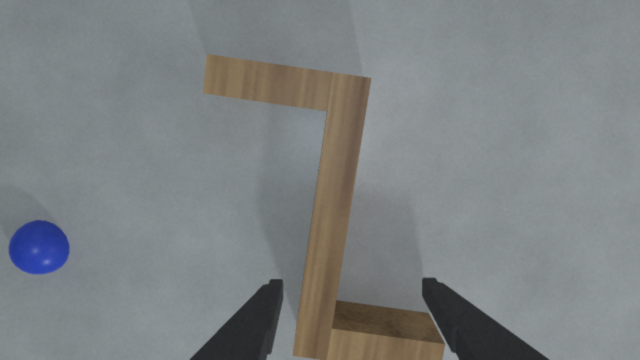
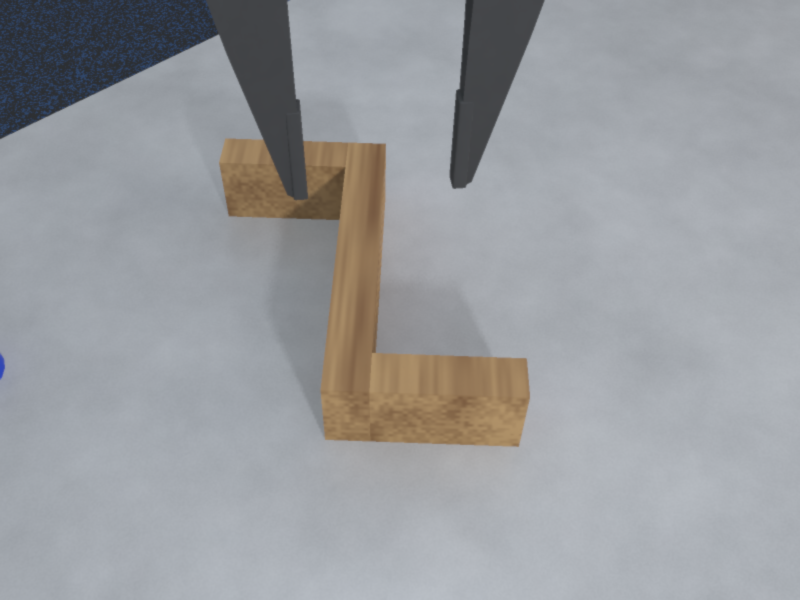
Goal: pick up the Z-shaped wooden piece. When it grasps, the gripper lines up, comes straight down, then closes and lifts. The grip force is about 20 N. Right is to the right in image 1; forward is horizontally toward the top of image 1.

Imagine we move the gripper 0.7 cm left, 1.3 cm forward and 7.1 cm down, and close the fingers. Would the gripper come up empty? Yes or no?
No
